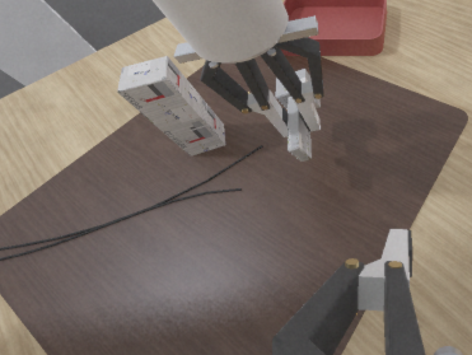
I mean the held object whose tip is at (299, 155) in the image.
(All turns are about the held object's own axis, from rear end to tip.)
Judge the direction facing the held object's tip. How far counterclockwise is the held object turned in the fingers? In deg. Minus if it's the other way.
9.1
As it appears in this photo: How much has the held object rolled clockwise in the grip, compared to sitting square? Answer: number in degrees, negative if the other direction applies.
-9.1
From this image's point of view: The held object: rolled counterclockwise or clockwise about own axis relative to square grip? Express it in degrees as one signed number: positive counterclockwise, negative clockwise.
9.1
